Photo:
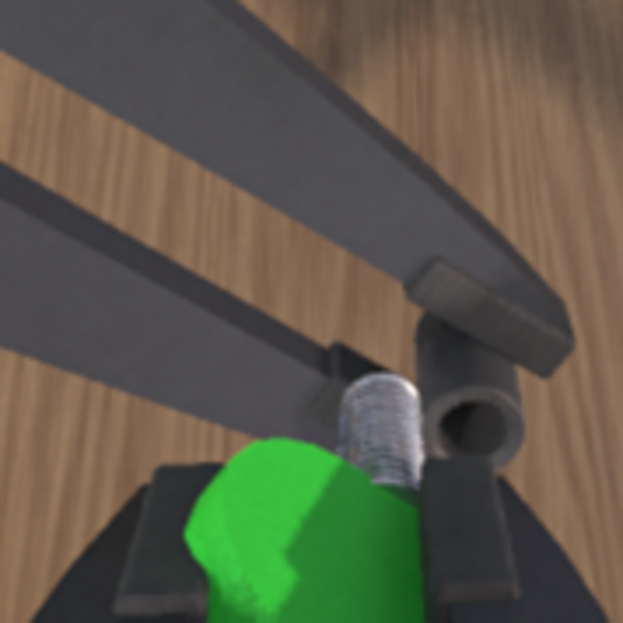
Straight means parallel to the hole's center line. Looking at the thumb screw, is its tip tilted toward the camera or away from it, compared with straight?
away

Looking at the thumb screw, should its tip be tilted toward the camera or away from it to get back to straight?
toward

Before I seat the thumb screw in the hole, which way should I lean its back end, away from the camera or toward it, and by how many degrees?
Away from the camera, by 3.2 degrees.

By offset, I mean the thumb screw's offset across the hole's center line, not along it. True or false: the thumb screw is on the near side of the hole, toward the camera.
True

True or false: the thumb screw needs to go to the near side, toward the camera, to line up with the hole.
False

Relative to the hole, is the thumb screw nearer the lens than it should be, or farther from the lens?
Nearer

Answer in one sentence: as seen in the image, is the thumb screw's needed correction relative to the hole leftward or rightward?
Its needed correction is rightward.

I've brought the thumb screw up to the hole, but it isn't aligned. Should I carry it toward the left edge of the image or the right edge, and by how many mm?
The right edge, 11.9 mm
